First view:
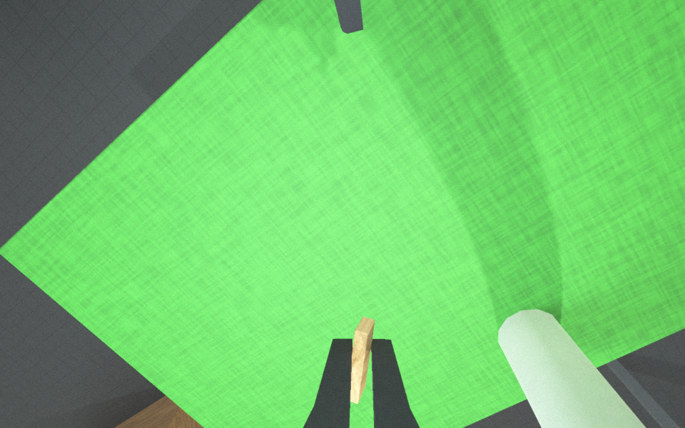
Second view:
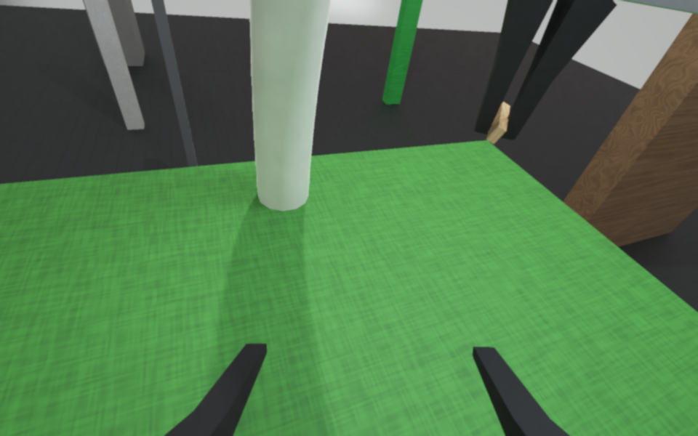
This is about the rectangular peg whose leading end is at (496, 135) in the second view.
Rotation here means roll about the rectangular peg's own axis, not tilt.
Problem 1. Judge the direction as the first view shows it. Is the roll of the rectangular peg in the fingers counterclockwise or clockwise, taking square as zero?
Clockwise
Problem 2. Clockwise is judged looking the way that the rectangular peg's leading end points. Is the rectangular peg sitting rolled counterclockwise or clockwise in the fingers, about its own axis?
Counterclockwise
